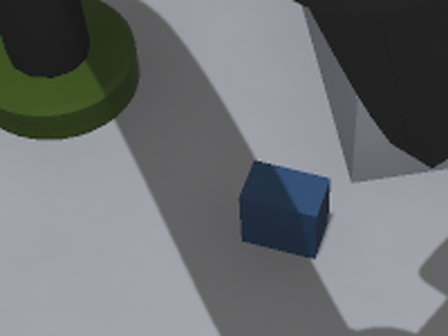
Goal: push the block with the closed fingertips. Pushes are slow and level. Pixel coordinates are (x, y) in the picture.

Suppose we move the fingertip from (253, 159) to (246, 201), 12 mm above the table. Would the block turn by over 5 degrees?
Yes.

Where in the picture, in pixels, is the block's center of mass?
(285, 210)

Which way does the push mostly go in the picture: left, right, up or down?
down
